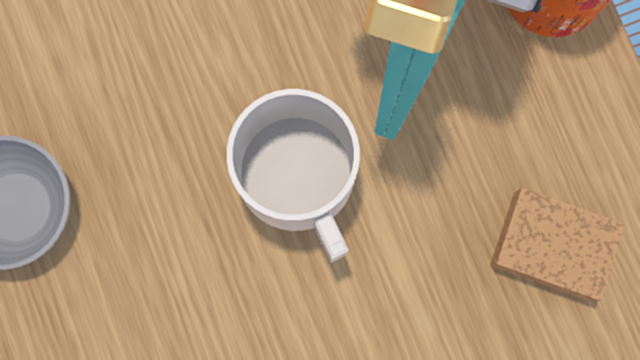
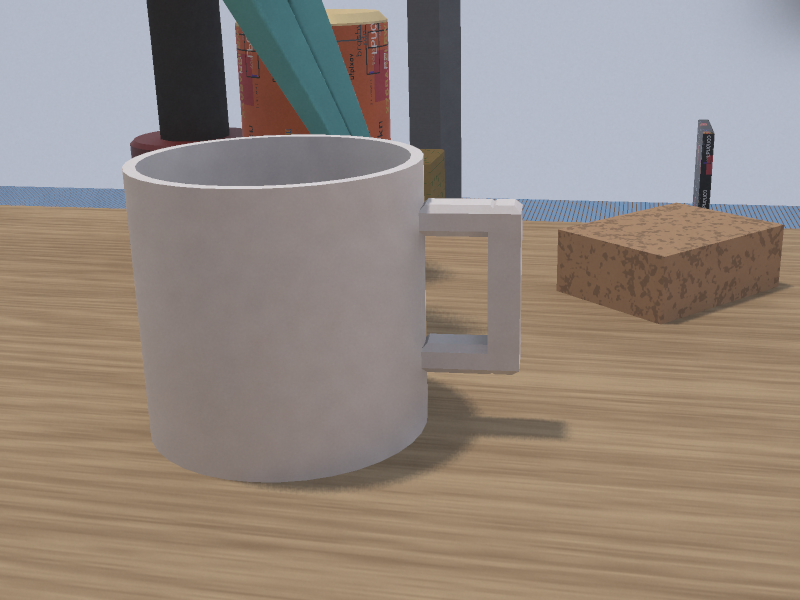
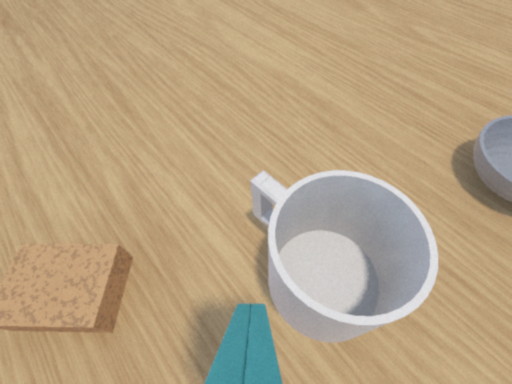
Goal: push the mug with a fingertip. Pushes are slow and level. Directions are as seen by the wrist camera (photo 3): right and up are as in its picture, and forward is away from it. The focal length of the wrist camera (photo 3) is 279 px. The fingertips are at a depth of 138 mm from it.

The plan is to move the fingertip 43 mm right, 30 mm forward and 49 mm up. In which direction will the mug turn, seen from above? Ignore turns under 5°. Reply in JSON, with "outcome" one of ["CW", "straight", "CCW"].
{"outcome": "CW"}

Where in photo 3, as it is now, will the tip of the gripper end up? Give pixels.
(324, 207)

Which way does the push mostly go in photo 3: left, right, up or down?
up

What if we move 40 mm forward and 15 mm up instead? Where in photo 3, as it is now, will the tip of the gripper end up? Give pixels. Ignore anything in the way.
(252, 259)

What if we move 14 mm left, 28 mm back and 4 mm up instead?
(213, 328)
